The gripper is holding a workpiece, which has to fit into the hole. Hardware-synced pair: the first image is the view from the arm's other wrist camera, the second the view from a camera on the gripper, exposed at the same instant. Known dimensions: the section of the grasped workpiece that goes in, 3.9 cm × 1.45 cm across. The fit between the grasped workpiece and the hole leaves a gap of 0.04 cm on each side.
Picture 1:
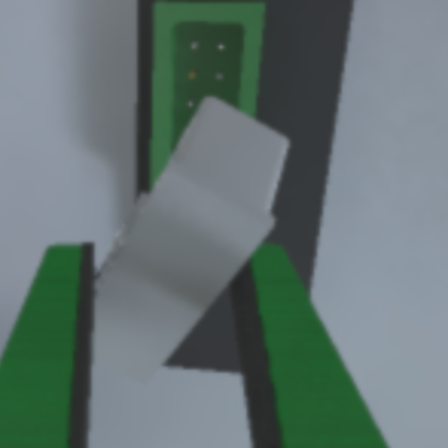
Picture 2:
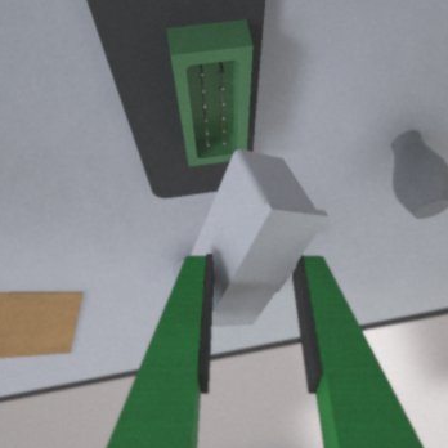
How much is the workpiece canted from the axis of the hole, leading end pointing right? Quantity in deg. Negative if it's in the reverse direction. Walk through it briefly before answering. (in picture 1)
Leading end at (192, 206)
20 mm back along its center line: (160, 281)
If it were straight, that would be at (180, 250)
The difference has a component of 20.2 px left
At about 6.85 px/mm, that's 20.2 / 6.85 = 2.9 mm
Its tail end leans asin(2.9 / 20) = 8° that way, so its leading end points right
=> 8
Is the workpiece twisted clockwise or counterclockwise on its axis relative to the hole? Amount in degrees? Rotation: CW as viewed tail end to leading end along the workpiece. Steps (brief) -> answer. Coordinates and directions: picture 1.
Across its leading end, its midline runs from (154, 185) to (229, 226)
Matched to the hole, that would run from (151, 201) to (234, 211)
So it's rolled about 27° clockwise
=> clockwise, 27°
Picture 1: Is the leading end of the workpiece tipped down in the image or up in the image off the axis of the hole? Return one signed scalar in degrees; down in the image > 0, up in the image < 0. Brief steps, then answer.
Leading end at (192, 206)
20 mm back along its center line: (160, 281)
If it were straight, that would be at (180, 250)
The difference has a component of 35.1 px down in the image
At about 6.26 px/mm, that's 35.1 / 6.26 = 5.6 mm
Its tail end leans asin(5.6 / 20) = 16° that way, so its leading end points up in the image
=> -16
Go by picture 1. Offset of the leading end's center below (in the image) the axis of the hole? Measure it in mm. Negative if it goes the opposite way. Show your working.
Leading end at (192, 206), hole at (202, 119)
Gap along the axis ≈ 41.1 mm
Pushed straight in, it lands at (206, 149)
Its miss has a component of 29.9 px down in the image
Scale that way ≈ 4.51 px/mm
Offset = 29.9 / 4.51 = 6.6 mm
=> 6.6
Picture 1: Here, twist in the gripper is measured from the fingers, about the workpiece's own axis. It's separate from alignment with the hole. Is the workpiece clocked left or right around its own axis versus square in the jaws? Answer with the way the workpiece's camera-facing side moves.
right
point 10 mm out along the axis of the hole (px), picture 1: (199, 128)
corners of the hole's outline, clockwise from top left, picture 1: (171, 21), (245, 22), (230, 207), (165, 203)
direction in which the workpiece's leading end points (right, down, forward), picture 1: [0.30, -0.66, 0.69]
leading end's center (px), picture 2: (231, 215)
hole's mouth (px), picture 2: (215, 116)
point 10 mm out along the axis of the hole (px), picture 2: (220, 141)
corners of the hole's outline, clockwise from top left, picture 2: (185, 65), (239, 59), (237, 153), (197, 159)
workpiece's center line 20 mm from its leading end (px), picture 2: (256, 268)
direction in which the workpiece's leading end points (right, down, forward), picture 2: [-0.30, -0.77, 0.56]
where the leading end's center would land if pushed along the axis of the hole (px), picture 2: (210, 101)
